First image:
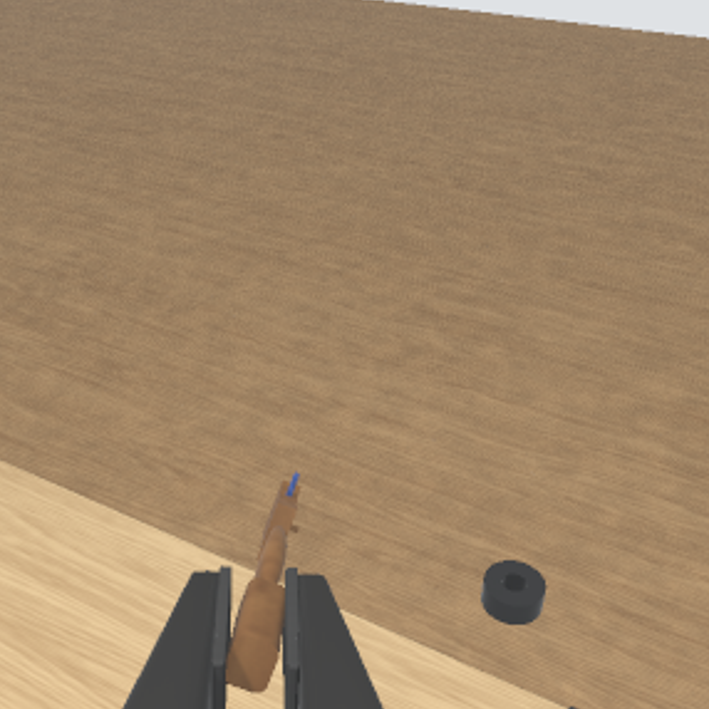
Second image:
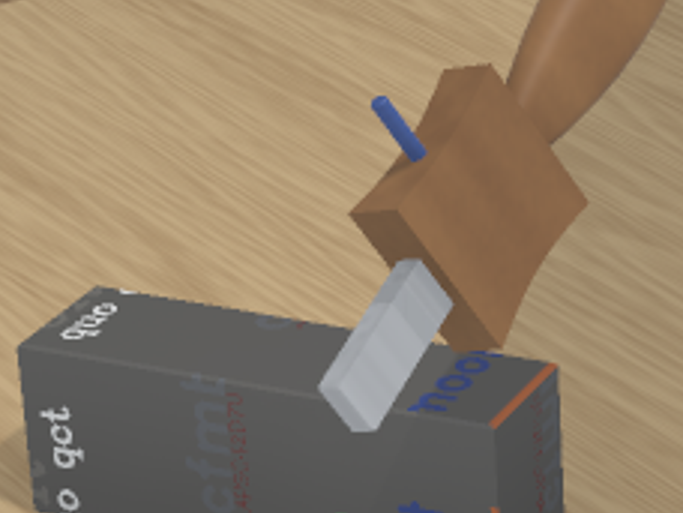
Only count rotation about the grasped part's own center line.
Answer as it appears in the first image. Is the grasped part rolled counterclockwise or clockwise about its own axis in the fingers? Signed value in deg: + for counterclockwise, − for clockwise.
-18
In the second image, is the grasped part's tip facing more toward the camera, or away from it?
toward
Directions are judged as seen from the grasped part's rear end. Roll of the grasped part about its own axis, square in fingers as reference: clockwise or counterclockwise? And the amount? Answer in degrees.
18° clockwise
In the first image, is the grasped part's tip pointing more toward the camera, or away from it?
away
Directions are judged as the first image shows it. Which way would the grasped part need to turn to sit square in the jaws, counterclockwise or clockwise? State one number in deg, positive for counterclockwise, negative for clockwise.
18
